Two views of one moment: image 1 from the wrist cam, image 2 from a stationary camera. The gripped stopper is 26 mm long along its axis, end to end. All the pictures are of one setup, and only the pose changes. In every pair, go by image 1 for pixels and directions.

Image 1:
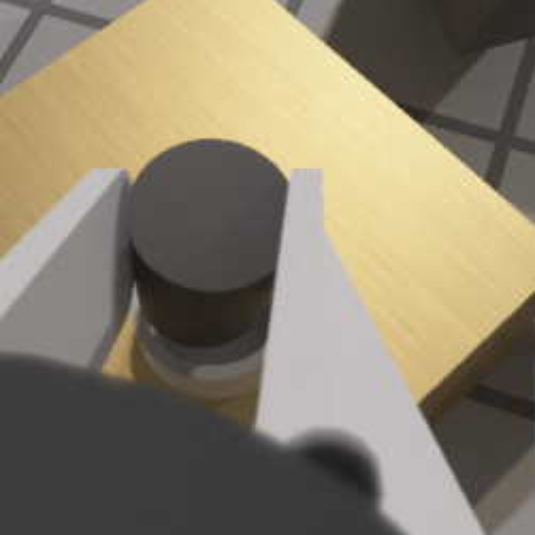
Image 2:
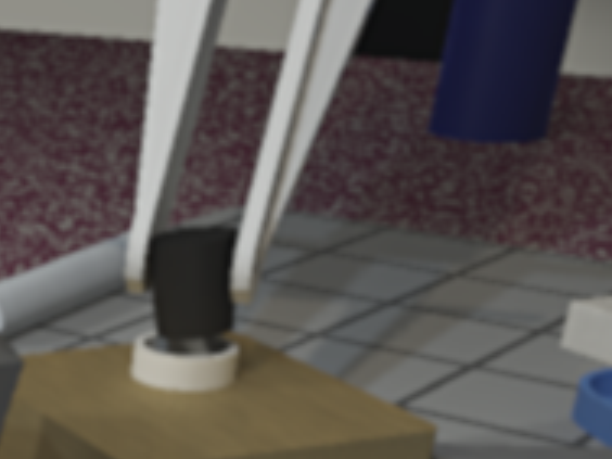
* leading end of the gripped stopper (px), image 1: (202, 286)
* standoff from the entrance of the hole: 4.2 mm

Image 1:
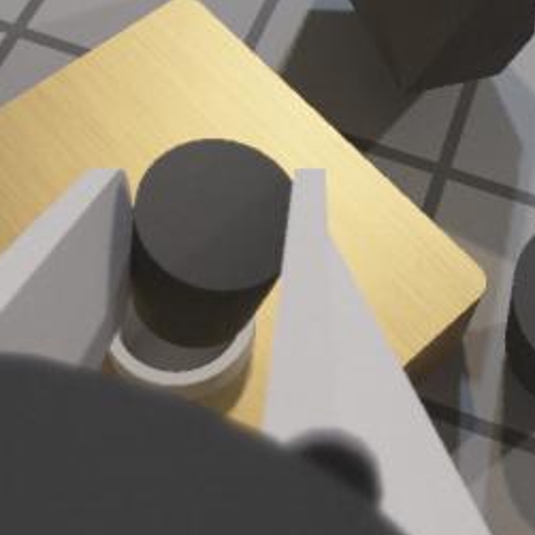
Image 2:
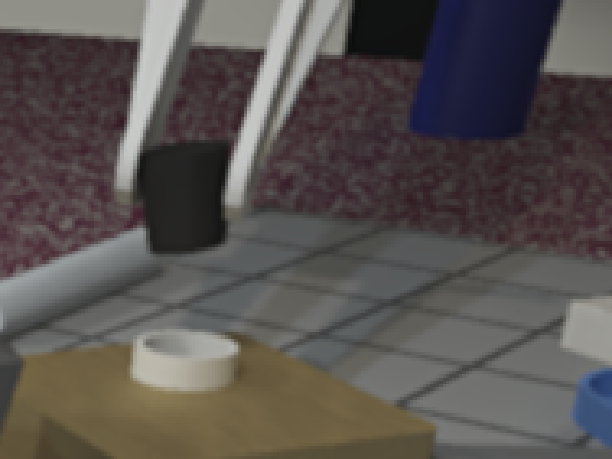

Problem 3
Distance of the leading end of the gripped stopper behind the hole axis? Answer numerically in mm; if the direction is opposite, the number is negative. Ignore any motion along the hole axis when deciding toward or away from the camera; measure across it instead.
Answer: -7.1
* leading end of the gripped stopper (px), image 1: (195, 286)
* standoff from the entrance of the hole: 25.0 mm

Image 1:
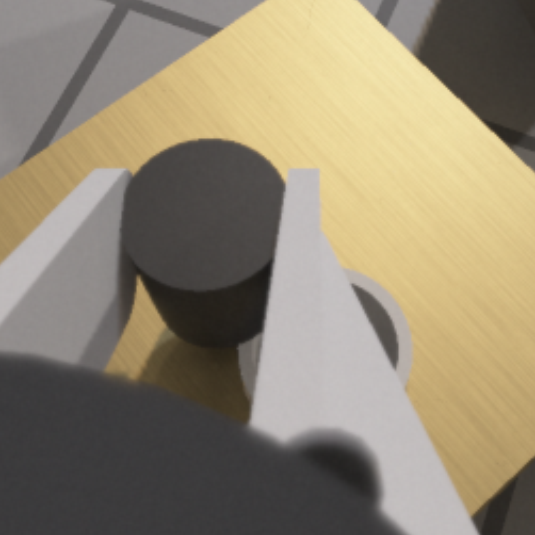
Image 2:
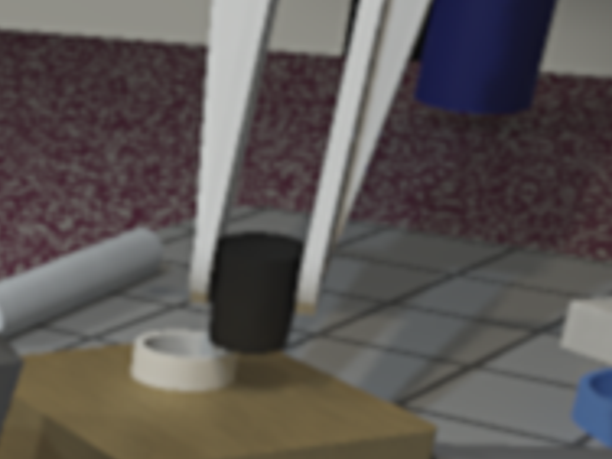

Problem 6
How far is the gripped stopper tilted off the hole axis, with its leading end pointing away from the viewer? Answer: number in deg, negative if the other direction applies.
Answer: -5

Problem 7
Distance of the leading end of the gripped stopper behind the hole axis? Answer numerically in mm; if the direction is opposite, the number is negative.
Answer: 10.3
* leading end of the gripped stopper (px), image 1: (219, 286)
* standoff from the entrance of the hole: 5.0 mm

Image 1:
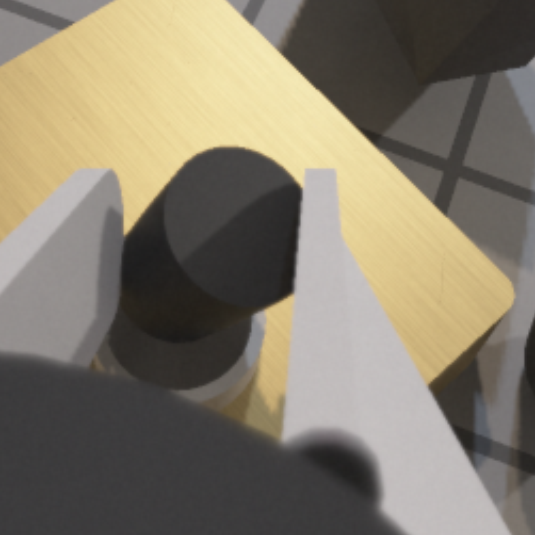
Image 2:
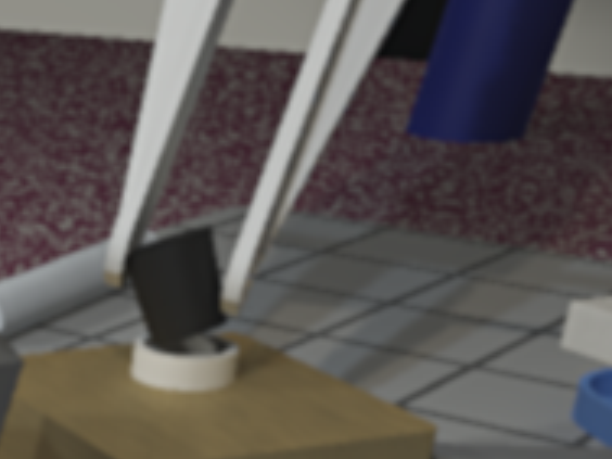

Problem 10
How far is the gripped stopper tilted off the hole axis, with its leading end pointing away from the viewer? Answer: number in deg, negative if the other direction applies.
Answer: 5

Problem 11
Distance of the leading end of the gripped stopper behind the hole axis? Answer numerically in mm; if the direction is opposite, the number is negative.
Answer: 5.0
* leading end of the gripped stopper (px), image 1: (174, 278)
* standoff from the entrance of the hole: 4.6 mm
